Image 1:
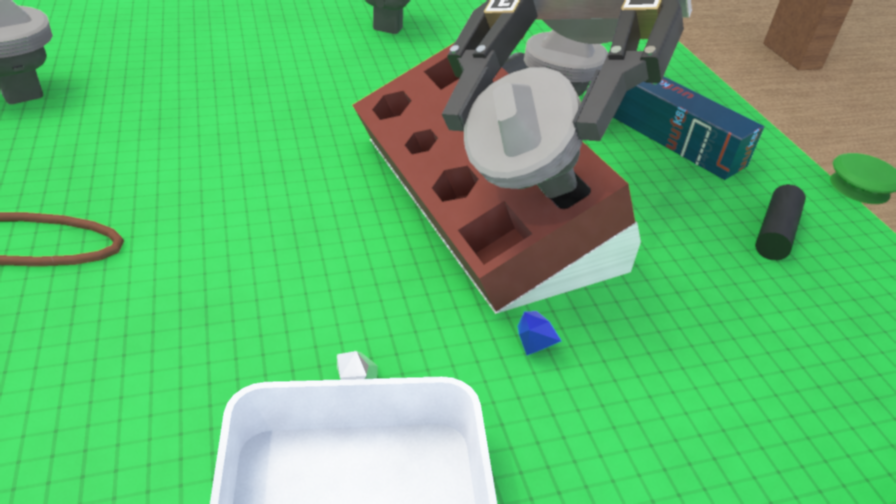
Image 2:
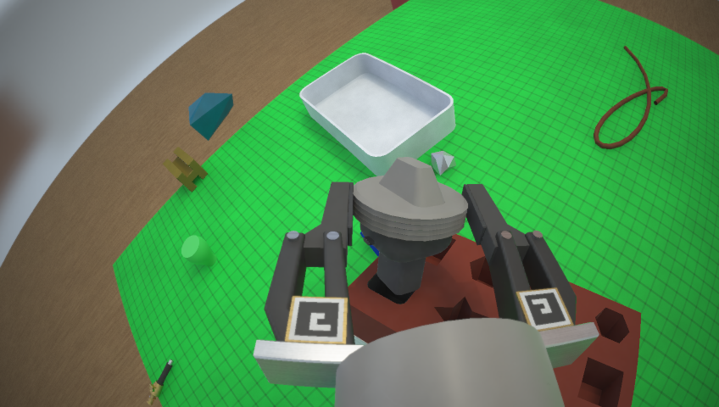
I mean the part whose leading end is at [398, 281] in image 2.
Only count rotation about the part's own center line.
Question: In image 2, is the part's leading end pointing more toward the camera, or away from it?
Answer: away
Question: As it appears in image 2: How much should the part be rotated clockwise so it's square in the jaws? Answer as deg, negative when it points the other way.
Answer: 27
